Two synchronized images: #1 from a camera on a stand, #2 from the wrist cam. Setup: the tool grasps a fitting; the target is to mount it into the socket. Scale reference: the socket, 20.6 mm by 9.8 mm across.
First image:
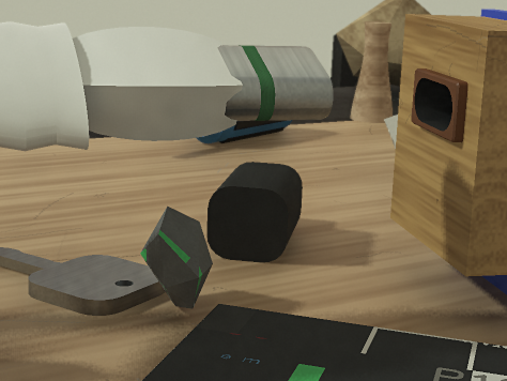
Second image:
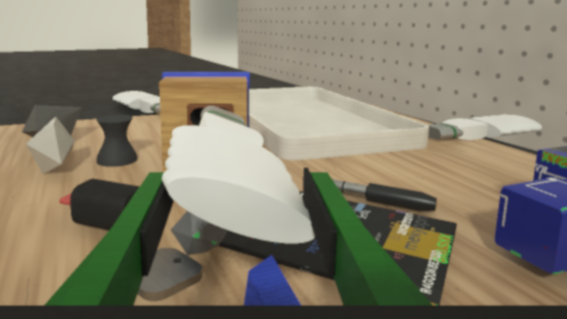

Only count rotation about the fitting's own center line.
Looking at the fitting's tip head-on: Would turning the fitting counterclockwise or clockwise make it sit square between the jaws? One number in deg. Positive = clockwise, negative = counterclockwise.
22
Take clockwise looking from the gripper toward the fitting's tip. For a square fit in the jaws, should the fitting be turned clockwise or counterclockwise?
Counterclockwise
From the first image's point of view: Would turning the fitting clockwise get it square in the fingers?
No
